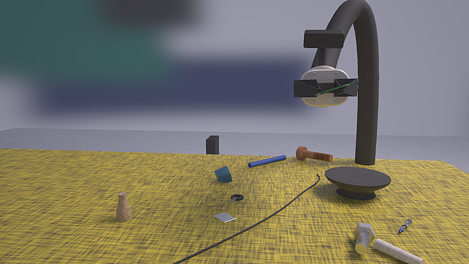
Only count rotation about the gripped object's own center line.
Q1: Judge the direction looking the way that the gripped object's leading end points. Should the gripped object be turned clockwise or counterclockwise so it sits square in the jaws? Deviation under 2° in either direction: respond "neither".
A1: Counterclockwise
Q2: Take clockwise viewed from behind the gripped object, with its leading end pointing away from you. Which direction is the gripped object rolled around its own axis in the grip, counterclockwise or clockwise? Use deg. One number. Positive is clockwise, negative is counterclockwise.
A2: +17
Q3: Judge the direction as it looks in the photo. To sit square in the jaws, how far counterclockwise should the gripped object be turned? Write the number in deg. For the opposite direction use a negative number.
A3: -17
